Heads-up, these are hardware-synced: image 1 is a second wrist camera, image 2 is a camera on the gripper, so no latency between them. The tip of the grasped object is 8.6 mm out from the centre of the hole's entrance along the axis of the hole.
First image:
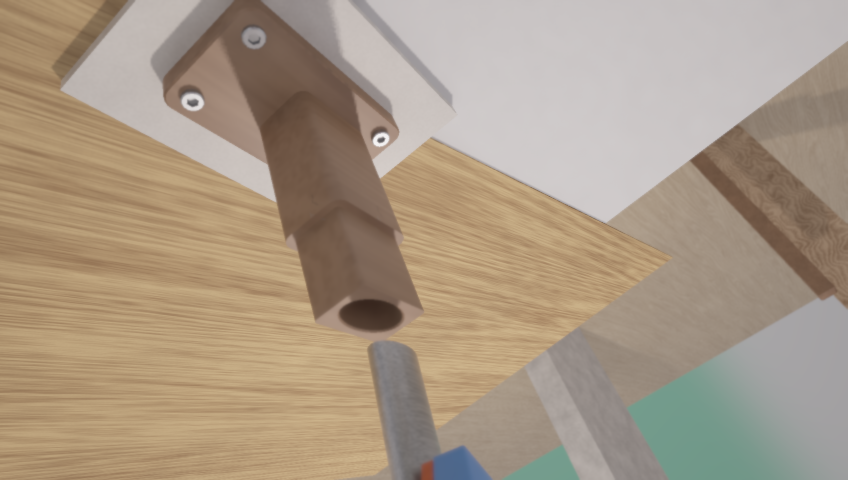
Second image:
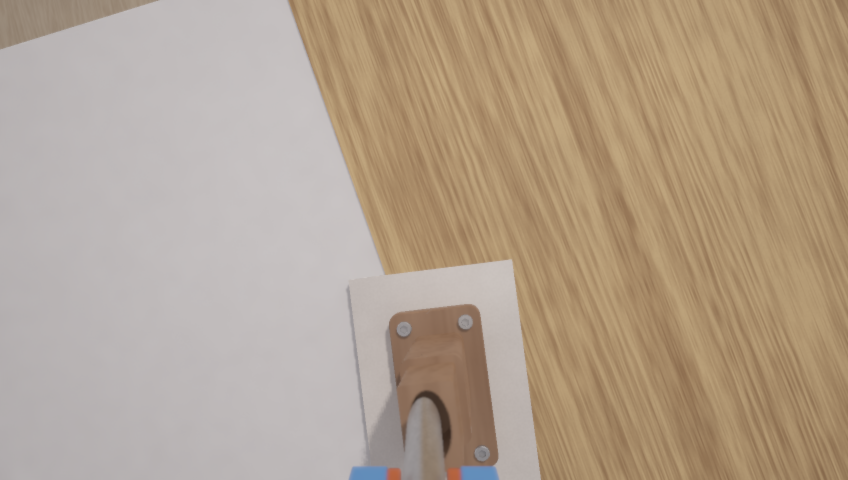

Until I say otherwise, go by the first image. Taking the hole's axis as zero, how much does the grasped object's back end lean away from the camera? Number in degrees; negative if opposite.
-1.0

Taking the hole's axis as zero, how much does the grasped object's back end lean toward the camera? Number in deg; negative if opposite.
+1.0

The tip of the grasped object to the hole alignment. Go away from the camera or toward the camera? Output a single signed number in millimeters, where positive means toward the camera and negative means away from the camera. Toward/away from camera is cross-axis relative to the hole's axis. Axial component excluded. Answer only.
+2

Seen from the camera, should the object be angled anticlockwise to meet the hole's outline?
Yes

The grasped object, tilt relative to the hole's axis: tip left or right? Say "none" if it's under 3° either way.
right

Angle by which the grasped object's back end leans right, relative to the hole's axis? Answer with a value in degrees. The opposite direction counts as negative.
-5.5

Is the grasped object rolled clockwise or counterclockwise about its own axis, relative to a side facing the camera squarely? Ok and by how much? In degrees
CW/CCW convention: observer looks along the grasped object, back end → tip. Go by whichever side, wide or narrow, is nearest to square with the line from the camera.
counterclockwise, 25.8°
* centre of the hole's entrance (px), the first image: (372,316)
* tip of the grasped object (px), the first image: (393,354)
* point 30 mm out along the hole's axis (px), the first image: (419,461)
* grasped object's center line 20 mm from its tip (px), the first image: (415,456)
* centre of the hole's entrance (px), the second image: (429,428)
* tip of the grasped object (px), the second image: (423,431)
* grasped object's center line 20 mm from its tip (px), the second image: (423,476)
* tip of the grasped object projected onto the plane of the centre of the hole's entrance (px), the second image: (426,418)
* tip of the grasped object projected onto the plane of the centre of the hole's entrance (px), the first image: (380,318)
